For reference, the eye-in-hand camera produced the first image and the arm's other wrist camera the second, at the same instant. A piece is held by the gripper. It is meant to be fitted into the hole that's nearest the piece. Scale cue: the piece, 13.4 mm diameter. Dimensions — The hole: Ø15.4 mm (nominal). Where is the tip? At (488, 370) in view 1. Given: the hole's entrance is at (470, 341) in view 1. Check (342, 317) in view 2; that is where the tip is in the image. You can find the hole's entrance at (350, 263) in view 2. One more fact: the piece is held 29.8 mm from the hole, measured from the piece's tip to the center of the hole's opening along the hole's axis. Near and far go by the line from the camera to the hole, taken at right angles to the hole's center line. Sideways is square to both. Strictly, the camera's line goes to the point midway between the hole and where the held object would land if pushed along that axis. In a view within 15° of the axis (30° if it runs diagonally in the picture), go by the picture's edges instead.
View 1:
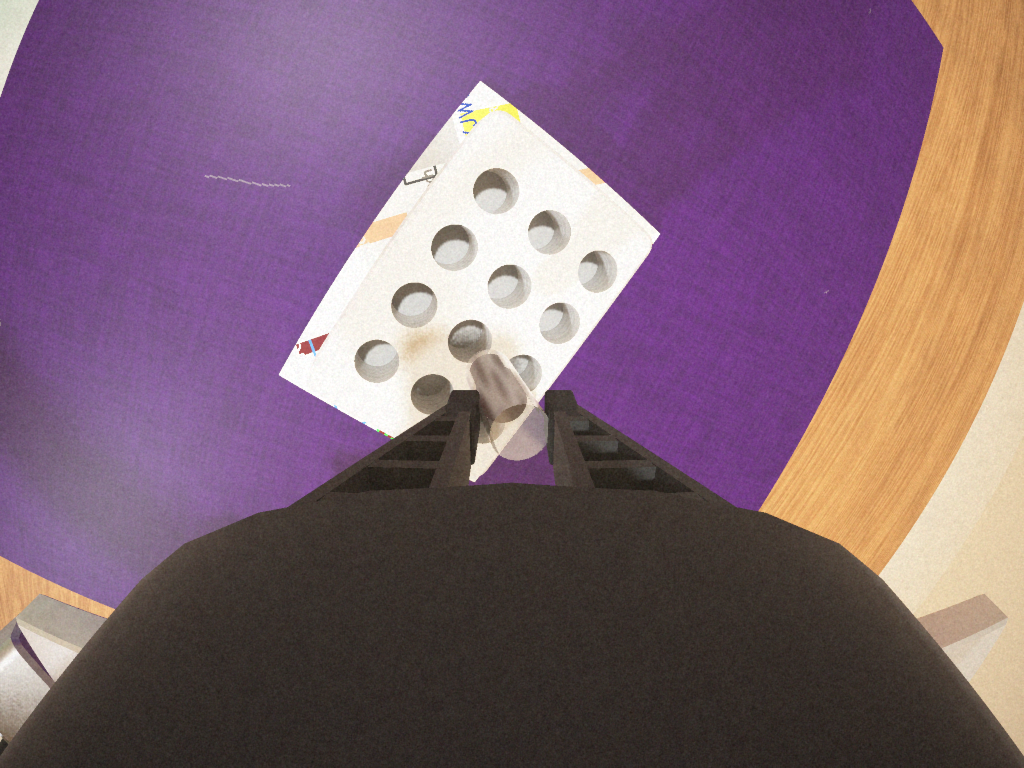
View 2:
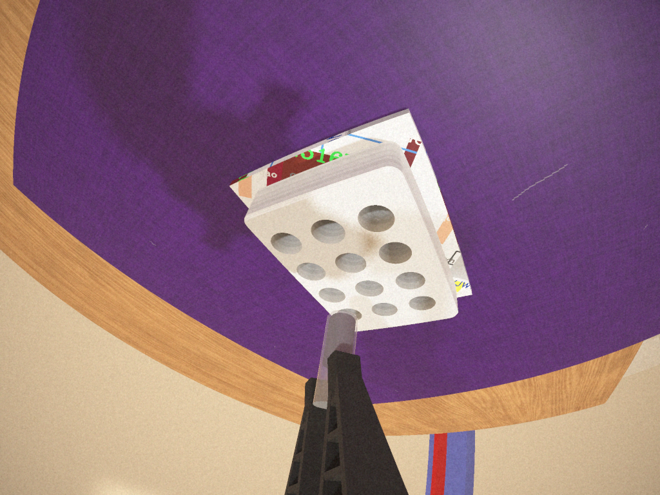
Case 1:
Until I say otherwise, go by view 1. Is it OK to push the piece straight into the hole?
Yes. It's lined up and straight, so guide it straight in.
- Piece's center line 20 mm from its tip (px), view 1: (502, 397)
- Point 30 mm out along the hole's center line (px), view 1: (487, 370)
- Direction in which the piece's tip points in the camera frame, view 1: [-0.22, -0.36, 0.91]
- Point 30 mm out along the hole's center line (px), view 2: (343, 317)
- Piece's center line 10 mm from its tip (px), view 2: (340, 337)
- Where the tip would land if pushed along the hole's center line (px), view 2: (350, 263)
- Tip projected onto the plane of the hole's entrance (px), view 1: (470, 341)
